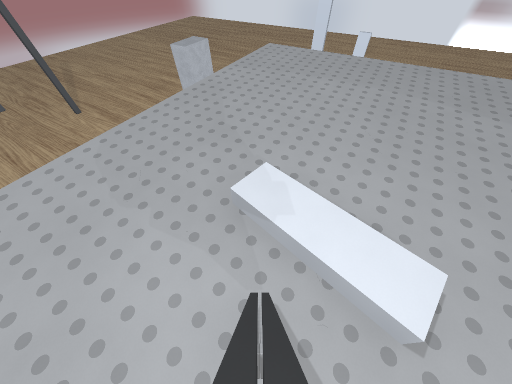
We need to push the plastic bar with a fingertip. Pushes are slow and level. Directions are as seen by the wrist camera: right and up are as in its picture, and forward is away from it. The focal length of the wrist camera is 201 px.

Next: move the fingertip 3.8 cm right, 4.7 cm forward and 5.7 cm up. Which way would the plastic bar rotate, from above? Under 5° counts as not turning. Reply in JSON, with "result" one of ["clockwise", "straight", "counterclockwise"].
{"result": "clockwise"}

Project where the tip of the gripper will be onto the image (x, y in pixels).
[307, 191]

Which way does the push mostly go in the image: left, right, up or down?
up

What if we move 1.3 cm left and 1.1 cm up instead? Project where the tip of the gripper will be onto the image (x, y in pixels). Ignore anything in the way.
[235, 277]

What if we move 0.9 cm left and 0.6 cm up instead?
[243, 286]

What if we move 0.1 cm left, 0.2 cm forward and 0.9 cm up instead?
[257, 279]
